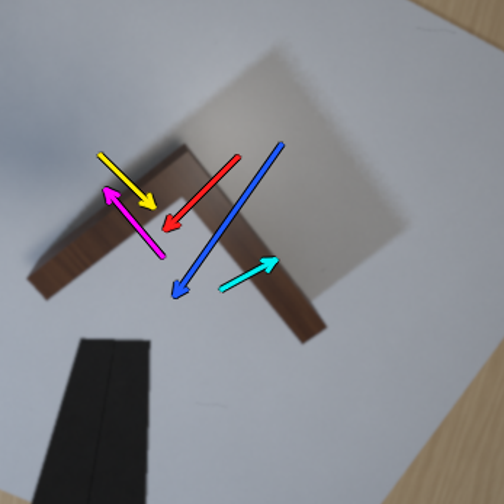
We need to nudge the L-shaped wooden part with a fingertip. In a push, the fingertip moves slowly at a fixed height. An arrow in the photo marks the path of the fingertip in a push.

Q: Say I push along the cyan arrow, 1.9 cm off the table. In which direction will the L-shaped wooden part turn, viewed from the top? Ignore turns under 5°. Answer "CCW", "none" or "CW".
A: CCW
